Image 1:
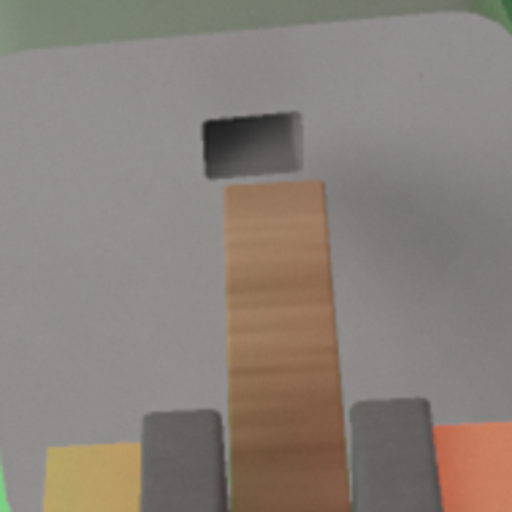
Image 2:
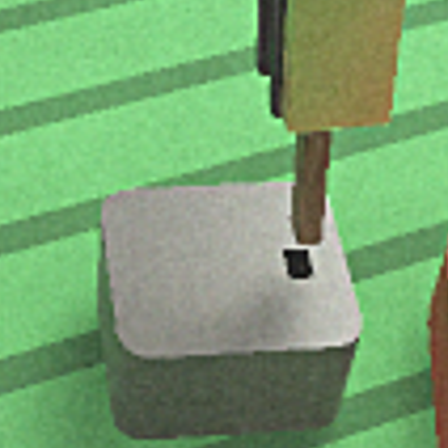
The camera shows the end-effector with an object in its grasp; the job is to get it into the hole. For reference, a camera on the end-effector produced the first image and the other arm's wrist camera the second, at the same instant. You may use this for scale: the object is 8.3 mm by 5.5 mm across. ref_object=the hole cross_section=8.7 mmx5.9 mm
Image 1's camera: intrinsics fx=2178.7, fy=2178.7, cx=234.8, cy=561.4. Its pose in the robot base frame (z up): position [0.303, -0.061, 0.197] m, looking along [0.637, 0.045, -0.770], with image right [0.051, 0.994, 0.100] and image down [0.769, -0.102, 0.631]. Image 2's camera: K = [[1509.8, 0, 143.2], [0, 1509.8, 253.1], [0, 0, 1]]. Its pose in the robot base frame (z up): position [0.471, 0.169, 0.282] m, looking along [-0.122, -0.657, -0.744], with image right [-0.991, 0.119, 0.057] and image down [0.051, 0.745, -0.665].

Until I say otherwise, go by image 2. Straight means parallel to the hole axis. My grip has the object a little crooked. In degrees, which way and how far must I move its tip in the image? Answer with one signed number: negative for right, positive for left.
5°
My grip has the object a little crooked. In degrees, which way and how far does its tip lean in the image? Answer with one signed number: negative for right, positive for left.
-5°
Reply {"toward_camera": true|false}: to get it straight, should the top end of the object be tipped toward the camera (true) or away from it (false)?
{"toward_camera": true}
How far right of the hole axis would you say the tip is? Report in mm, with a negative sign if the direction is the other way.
0
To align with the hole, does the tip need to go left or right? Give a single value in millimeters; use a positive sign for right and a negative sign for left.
0
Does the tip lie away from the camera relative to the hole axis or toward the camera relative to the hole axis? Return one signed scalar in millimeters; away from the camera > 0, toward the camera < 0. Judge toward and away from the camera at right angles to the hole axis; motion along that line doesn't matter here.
-1
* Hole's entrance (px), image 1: (253, 146)
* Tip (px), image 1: (275, 210)
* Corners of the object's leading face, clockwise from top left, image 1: (222, 185), (324, 179), (326, 235), (226, 241)
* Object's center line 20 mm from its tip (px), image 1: (283, 360)
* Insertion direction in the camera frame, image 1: [-0.10, -0.63, 0.77]
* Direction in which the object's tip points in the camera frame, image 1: [-0.02, -0.69, 0.73]
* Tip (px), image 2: (306, 231)
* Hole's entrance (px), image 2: (298, 263)
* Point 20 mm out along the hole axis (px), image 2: (311, 201)
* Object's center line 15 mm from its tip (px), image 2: (310, 179)
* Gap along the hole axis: 11 mm
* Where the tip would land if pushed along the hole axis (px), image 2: (299, 265)
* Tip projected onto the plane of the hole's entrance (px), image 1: (260, 145)
